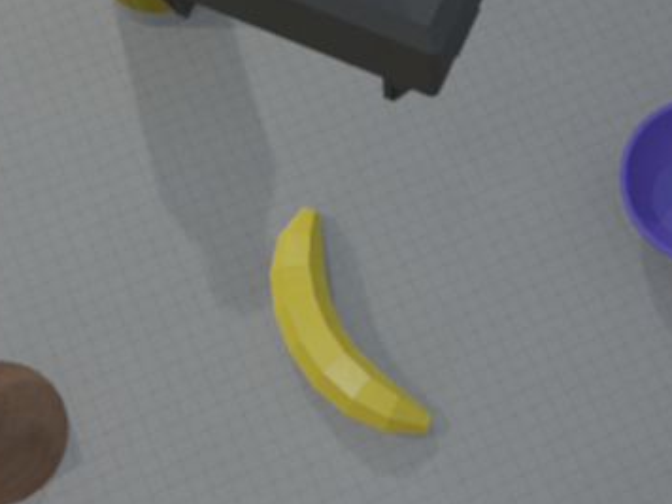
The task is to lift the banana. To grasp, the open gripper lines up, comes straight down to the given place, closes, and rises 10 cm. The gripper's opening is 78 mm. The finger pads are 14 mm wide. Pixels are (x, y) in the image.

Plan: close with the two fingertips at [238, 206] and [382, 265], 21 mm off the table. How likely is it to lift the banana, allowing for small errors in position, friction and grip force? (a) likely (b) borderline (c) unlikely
c
